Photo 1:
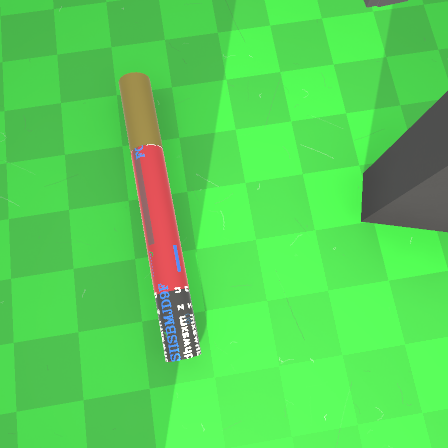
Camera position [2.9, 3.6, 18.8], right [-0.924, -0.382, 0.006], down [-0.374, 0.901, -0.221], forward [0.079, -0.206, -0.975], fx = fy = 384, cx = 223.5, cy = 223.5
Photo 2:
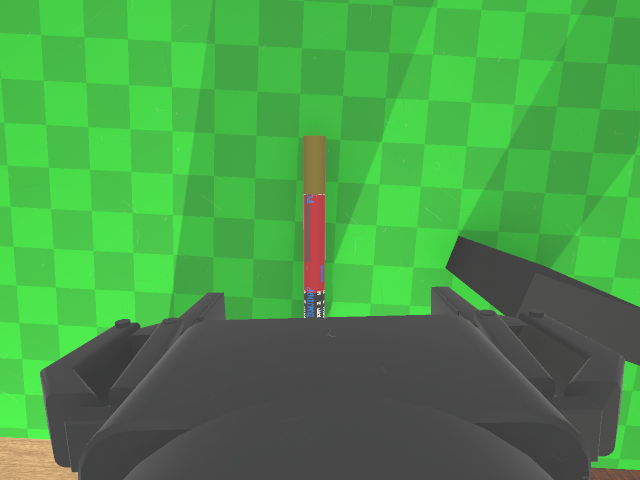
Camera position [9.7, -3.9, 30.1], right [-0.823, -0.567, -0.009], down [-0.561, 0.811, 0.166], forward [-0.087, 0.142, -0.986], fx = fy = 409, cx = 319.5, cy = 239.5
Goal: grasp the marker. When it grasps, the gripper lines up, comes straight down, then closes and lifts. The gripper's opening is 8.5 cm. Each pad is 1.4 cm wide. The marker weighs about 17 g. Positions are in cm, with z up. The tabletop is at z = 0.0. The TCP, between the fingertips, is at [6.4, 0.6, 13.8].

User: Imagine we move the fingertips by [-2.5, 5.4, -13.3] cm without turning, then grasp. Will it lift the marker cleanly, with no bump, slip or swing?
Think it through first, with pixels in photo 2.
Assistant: Open fingertips: [256, 324] and [368, 322]
Their height above the table: 0.6 cm
Way in: clear.
The fingers overlap it by 1.1 cm from their tips.
Width at the pads: 1.5 cm
Once gripped, the pads press on it head-on.
Weight: about 17 g
Center of mass: [314, 235], 6.7 cm horizontally from the middle of where it's gripped
The pads can hold that.
Answer: Yes.
